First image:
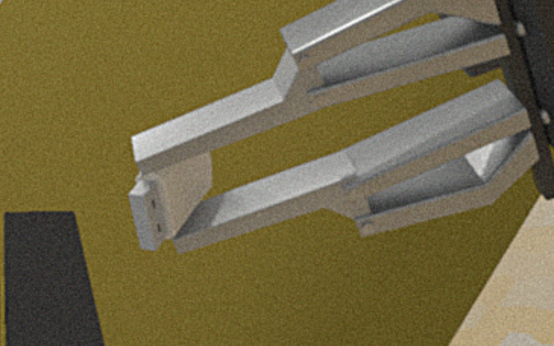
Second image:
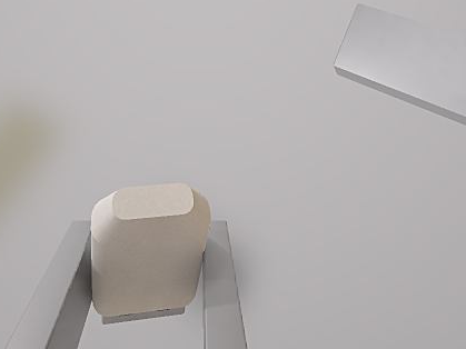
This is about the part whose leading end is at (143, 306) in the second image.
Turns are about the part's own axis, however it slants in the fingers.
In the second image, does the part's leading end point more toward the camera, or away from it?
Away

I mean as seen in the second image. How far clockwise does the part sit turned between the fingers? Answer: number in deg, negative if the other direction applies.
-9

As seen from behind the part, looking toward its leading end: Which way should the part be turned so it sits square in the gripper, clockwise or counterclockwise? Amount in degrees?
Clockwise, 9°

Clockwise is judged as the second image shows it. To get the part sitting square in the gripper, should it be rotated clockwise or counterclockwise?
Clockwise

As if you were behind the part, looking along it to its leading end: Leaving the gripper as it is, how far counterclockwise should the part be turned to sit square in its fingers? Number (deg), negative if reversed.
-9
